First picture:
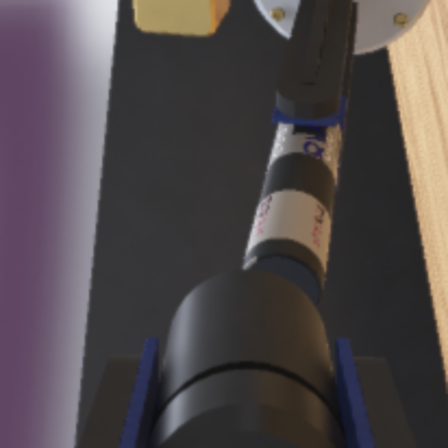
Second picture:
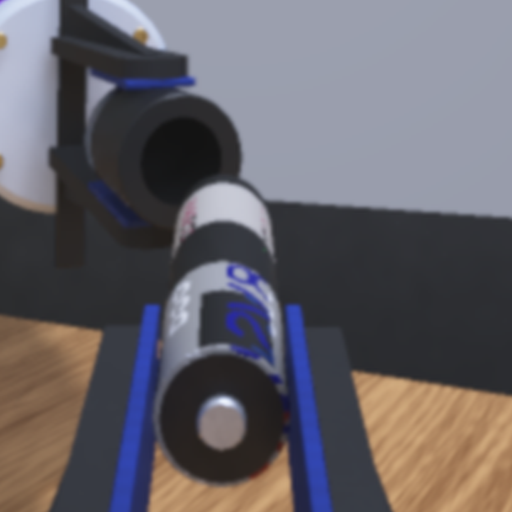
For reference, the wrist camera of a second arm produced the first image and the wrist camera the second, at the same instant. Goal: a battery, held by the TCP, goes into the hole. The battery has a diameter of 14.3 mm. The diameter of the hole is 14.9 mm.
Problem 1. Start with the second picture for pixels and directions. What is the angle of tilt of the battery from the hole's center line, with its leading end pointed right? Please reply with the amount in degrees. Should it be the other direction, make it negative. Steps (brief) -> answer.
Leading end at (223, 220)
50 mm back along its center line: (221, 418)
If it were straight, that would be at (365, 320)
The difference has a component of 134.5 px left
At about 8.98 px/mm, that's 134.5 / 8.98 = 15.0 mm
Its rear end leans asin(15.0 / 50) = 17° that way, so its leading end points right
So: 17

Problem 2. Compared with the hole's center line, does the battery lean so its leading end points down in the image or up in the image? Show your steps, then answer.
Leading end at (223, 220)
50 mm back along its center line: (221, 418)
If it were straight, that would be at (365, 320)
The difference has a component of 92.1 px down in the image
At about 10.64 px/mm, that's 92.1 / 10.64 = 8.7 mm
Its rear end leans asin(8.7 / 50) = 10° that way, so its leading end points up in the image
So: Up

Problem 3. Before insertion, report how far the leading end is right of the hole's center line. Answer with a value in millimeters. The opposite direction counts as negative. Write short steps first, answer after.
Leading end at (223, 220), hole at (181, 161)
Gap along the axis ≈ 21.7 mm
Pushed straight in, it lands at (186, 194)
Its miss has a component of 4.9 px right
Scale that way ≈ 5.46 px/mm
Offset = 4.9 / 5.46 = 0.9 mm
So: 0.9

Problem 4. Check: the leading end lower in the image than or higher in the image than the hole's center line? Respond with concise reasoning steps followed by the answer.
Leading end at (223, 220), hole at (181, 161)
Gap along the axis ≈ 21.7 mm
Pushed straight in, it lands at (186, 194)
Its miss has a component of 34.0 px down in the image
Scale that way ≈ 6.02 px/mm
Offset = 34.0 / 6.02 = 5.6 mm
So: Lower
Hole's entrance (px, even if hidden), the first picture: (247, 347)
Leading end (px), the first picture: (280, 288)
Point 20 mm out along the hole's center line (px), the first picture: (247, 288)
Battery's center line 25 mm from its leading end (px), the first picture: (297, 199)
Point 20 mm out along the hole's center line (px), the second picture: (214, 180)
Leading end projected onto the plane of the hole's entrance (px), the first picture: (286, 353)
